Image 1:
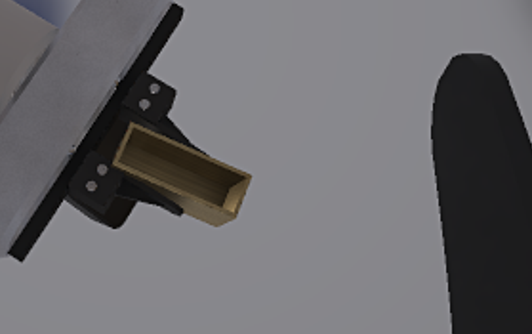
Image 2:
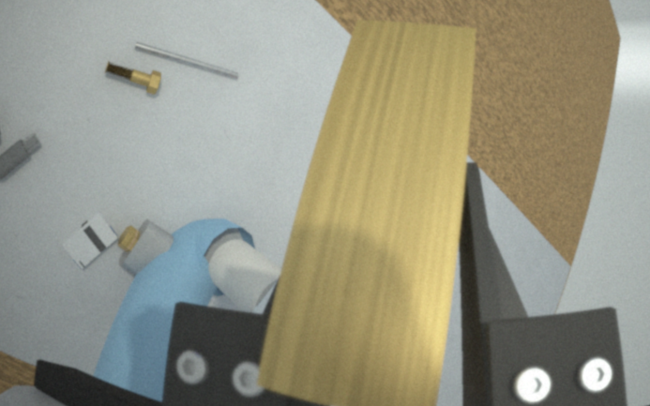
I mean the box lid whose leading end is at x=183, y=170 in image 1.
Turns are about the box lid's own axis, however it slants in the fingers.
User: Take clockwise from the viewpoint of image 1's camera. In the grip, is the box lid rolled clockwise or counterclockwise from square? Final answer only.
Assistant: counterclockwise
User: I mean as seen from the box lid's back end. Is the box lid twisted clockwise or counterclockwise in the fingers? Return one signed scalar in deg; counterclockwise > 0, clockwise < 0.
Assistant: -9
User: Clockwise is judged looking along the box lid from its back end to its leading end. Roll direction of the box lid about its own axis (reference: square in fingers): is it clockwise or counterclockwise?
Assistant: clockwise
